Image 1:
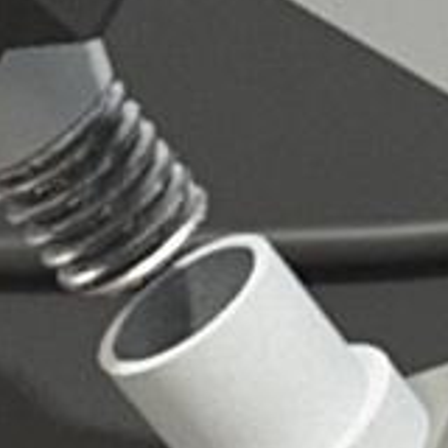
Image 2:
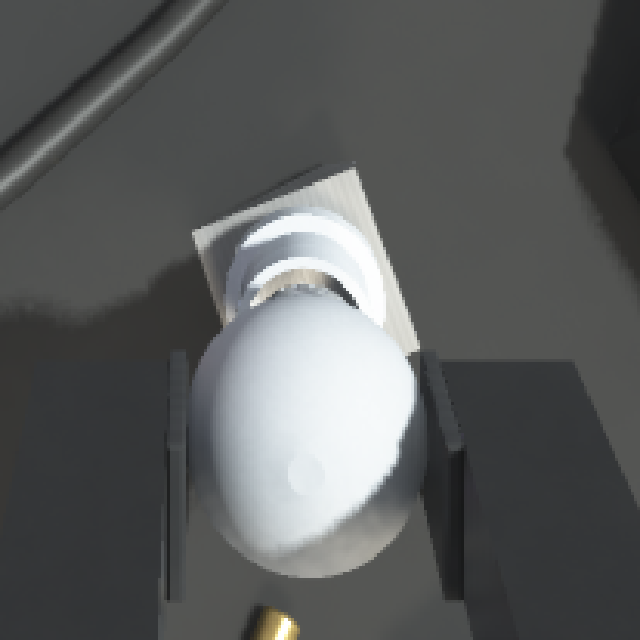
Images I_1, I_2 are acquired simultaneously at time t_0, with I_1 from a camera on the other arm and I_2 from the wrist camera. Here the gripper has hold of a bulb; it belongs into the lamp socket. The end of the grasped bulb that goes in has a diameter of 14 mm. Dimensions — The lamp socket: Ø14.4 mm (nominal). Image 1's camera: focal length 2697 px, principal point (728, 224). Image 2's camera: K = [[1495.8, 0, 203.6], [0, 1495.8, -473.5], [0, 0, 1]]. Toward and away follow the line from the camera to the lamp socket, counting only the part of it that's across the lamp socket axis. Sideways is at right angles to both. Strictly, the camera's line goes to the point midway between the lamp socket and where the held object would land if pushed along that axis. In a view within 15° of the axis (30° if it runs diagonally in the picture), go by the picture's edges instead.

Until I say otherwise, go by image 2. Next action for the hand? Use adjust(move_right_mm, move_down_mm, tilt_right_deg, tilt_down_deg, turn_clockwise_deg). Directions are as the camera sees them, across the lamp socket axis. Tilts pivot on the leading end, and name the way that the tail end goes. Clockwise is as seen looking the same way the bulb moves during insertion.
adjust(0.0, 0.1, 0, 0, 0)
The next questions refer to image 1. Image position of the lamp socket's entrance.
(184, 302)
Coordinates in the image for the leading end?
(141, 247)
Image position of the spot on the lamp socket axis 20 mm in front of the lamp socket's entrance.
(37, 120)
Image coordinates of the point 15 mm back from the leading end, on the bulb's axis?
(30, 108)
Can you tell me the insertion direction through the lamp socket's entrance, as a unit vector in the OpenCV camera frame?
[0.49, 0.74, 0.46]
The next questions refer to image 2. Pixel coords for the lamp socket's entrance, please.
(304, 333)
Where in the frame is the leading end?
(305, 346)
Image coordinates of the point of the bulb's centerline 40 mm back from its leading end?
(305, 470)
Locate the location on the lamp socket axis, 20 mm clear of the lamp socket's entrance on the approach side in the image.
(305, 383)
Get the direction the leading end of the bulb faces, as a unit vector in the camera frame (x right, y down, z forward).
[0.06, 0.25, 0.97]
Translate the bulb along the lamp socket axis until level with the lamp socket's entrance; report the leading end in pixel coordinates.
(304, 331)
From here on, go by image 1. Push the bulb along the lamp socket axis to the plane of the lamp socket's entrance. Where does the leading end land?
(185, 301)
